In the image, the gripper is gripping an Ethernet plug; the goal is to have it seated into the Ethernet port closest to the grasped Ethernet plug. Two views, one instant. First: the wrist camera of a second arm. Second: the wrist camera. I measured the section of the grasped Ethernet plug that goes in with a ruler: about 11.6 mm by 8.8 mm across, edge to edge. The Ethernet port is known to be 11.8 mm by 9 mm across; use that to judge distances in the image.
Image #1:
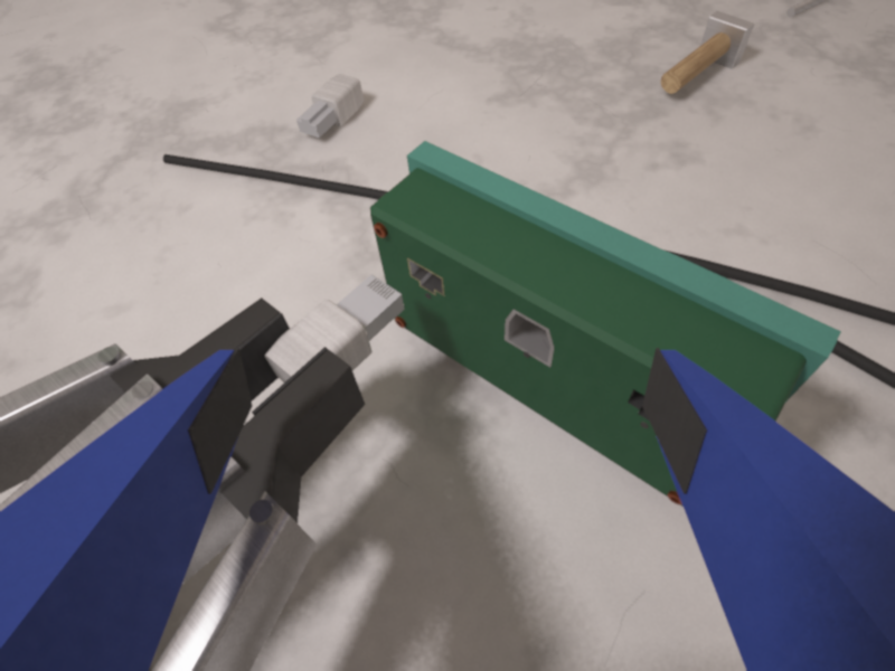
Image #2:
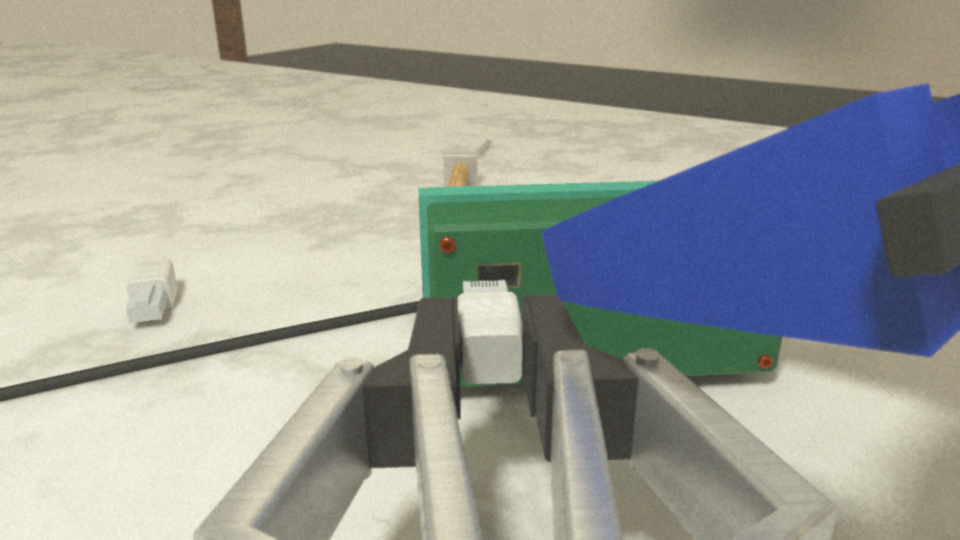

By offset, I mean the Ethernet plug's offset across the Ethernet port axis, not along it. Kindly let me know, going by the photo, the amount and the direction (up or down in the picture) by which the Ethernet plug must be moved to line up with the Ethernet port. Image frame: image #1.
Down, 4.5 mm
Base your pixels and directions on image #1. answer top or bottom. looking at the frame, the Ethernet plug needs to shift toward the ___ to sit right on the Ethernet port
bottom
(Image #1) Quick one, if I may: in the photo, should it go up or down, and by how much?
Down, 4.5 mm
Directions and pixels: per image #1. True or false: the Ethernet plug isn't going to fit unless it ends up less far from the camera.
True
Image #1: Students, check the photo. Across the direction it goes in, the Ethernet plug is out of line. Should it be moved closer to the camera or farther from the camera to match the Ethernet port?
Closer
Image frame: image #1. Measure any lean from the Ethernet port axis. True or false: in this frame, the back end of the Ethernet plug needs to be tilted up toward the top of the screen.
False
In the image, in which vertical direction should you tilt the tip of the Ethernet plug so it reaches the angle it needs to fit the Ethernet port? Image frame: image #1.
Up
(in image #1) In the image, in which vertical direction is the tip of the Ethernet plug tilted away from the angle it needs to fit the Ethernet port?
Down
